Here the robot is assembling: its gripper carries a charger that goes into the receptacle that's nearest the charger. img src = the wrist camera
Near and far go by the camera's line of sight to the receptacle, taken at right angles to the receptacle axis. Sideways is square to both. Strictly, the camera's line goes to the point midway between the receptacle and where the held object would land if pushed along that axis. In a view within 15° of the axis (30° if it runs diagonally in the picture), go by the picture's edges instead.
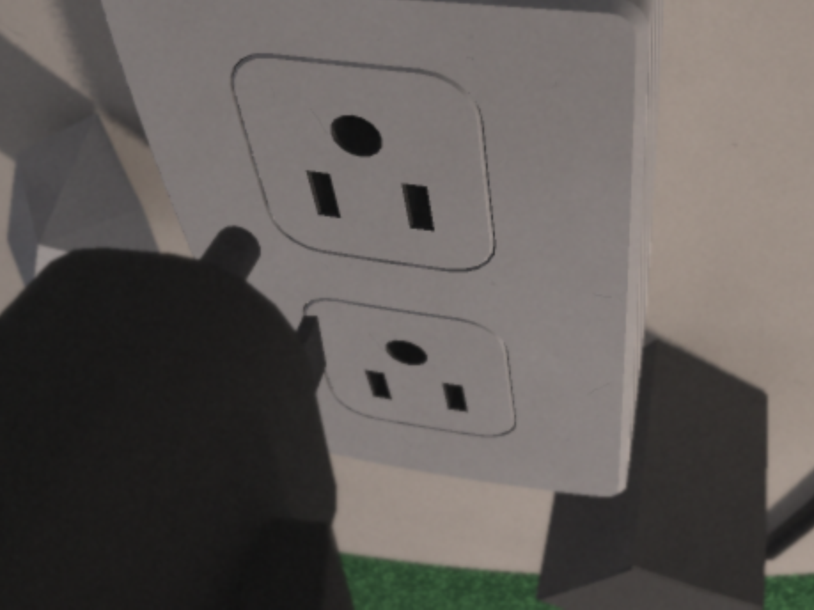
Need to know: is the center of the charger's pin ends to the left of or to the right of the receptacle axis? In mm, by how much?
left, 5.6 mm
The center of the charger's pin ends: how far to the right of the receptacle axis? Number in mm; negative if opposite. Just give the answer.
-5.6
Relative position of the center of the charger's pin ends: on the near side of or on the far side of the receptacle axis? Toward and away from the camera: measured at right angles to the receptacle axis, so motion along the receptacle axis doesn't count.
near side
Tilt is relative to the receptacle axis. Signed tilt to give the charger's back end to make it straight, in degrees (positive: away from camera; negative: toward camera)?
+20°
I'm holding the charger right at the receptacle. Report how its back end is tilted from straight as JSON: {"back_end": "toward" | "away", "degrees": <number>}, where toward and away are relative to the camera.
{"back_end": "toward", "degrees": 20}
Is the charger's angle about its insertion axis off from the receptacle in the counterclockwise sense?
Yes.
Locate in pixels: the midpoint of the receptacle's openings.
(363, 172)
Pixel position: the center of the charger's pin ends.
(249, 293)
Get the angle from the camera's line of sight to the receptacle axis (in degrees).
49°
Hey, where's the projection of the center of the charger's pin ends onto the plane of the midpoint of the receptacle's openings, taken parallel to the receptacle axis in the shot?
(329, 138)
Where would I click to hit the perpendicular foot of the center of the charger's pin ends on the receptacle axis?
(292, 329)
